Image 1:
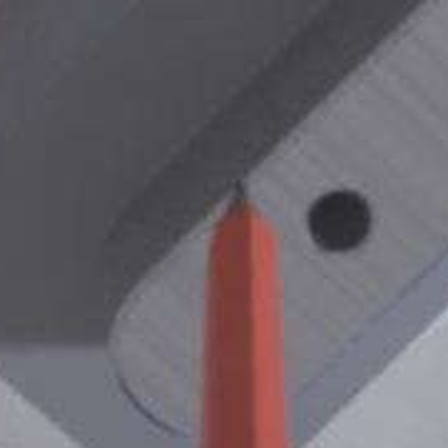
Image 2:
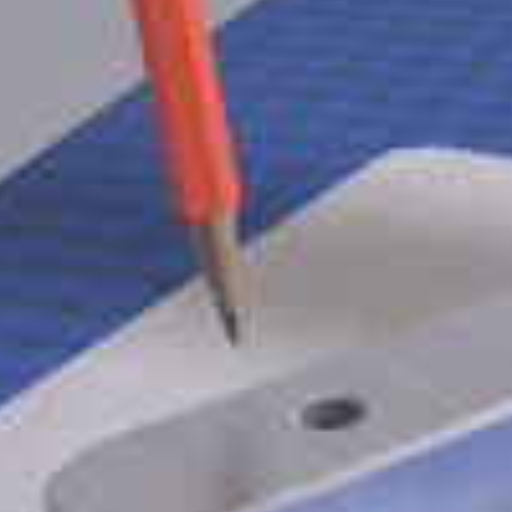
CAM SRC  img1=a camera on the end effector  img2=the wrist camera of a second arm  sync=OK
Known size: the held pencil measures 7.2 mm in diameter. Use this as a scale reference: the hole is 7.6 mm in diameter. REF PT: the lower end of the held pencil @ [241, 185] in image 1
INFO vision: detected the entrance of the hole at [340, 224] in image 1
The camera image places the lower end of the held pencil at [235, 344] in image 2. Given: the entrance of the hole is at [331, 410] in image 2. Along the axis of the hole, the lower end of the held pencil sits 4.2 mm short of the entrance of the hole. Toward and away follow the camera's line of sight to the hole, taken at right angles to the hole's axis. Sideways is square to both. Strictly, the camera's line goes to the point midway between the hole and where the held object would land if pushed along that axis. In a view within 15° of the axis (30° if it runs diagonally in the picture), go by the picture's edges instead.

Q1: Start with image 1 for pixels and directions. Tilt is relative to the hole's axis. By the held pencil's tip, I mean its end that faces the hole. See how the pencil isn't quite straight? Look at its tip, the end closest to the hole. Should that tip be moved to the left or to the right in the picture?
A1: Left

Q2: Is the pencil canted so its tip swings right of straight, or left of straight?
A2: Right

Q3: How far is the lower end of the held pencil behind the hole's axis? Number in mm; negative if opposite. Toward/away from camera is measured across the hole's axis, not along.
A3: -10.3
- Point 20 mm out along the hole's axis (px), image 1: [371, 293]
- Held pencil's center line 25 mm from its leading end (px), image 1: [241, 275]
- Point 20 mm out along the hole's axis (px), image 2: [319, 240]
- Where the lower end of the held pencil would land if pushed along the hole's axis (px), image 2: [238, 378]
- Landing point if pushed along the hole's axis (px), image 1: [237, 172]

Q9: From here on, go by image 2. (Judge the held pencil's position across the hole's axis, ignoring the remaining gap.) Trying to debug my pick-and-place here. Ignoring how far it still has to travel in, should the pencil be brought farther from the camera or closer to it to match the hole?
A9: Closer

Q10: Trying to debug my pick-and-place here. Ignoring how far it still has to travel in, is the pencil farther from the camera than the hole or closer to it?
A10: Farther
